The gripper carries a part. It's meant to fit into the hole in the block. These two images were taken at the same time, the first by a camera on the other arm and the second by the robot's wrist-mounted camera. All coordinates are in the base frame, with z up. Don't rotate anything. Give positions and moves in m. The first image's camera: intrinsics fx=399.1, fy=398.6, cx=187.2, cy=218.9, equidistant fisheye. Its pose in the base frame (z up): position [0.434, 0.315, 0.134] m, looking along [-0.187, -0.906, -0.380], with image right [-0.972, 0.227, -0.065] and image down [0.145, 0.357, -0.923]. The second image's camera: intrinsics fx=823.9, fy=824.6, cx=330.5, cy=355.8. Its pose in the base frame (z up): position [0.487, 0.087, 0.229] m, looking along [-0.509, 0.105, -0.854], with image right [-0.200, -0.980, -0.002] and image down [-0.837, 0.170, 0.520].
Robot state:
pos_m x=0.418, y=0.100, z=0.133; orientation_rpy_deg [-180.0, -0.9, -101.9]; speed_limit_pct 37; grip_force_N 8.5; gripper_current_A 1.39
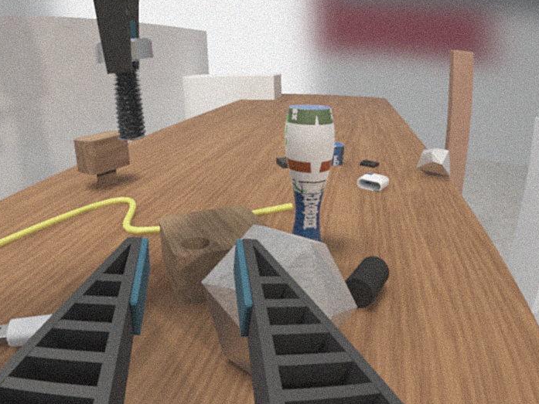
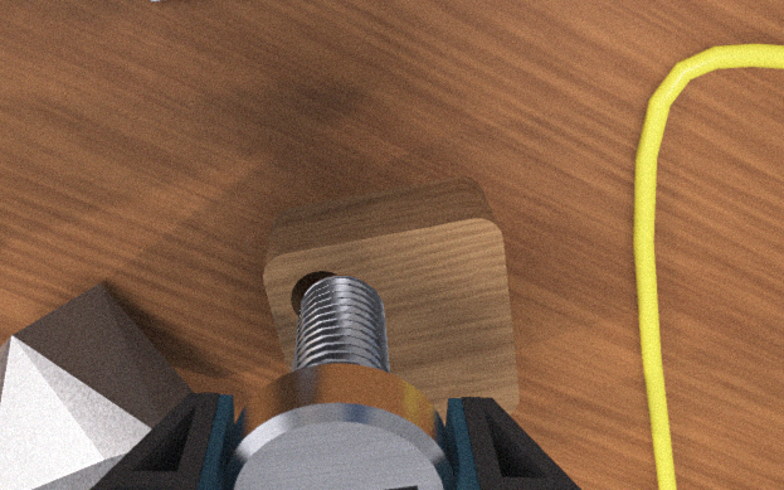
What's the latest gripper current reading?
1.39 A
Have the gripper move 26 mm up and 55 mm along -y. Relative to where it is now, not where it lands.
x=0.000, y=-0.055, z=0.026
